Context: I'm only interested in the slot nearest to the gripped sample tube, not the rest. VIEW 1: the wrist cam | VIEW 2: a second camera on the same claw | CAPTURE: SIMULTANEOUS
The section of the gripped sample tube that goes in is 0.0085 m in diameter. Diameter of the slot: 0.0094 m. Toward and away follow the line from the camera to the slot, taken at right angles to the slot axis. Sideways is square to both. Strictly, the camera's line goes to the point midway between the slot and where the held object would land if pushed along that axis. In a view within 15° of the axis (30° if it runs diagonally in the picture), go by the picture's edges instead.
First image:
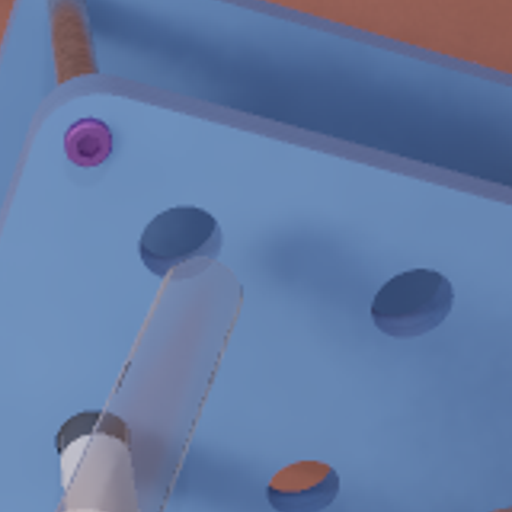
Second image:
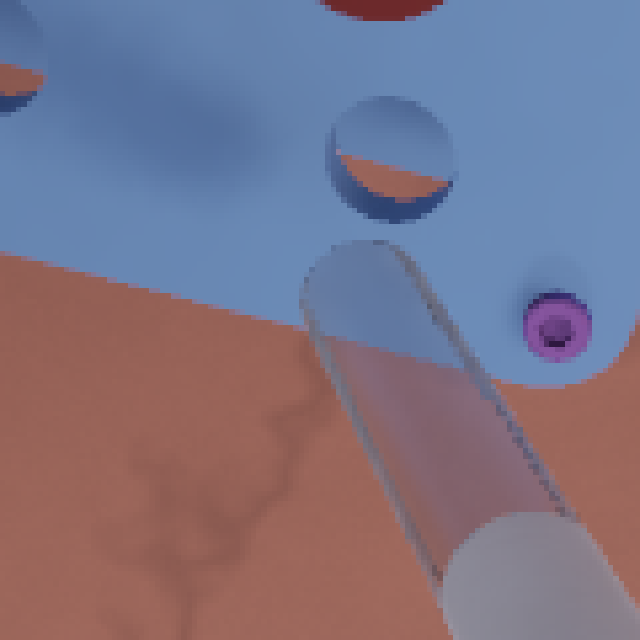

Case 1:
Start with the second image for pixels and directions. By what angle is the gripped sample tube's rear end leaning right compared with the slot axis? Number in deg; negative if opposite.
18
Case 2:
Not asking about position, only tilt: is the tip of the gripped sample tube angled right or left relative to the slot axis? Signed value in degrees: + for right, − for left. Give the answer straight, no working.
-18
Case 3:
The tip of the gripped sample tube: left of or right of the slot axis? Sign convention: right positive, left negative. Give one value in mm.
1.7
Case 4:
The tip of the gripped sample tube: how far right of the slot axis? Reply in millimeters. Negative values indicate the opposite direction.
1.7
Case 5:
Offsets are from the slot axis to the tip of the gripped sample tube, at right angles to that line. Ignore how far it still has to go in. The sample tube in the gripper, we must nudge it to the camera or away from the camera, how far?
To the camera, 3.4 mm.
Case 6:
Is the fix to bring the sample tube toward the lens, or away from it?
Toward the lens, 3.4 mm.
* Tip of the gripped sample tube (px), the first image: [203, 291]
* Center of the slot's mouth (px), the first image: [180, 243]
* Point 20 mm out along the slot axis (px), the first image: [204, 343]
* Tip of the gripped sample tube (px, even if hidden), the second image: [361, 295]
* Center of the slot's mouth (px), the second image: [390, 160]
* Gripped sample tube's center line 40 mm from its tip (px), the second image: [513, 568]
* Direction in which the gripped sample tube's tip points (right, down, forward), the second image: [-0.34, -0.43, 0.84]
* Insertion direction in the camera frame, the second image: [0.00, -0.46, 0.89]
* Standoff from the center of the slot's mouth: 16.1 mm
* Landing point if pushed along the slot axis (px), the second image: [395, 212]
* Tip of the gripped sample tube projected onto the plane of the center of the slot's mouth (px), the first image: [183, 212]
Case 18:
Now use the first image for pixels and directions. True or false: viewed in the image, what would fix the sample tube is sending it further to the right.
False
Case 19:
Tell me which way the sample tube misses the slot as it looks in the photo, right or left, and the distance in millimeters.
Right, 1.1 millimeters
